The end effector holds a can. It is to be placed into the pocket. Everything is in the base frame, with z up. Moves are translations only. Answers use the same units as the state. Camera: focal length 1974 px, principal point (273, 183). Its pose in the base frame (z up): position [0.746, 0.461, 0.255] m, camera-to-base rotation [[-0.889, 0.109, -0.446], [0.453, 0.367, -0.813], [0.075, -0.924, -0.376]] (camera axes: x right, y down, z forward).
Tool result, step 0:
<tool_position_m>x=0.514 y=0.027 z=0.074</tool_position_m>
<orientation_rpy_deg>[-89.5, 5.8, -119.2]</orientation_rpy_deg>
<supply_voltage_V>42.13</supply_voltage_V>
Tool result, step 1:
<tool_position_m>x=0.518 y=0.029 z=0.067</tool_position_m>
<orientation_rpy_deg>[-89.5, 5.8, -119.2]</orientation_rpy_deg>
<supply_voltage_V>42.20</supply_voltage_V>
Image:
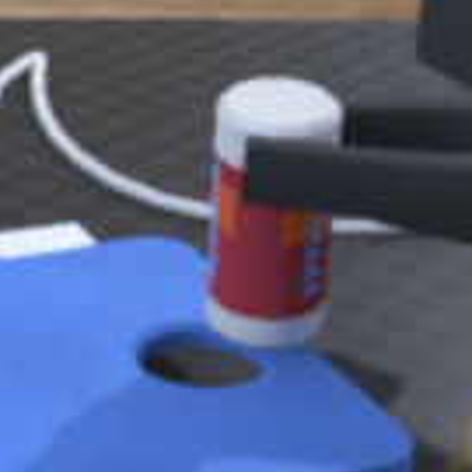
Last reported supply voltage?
42.20 V
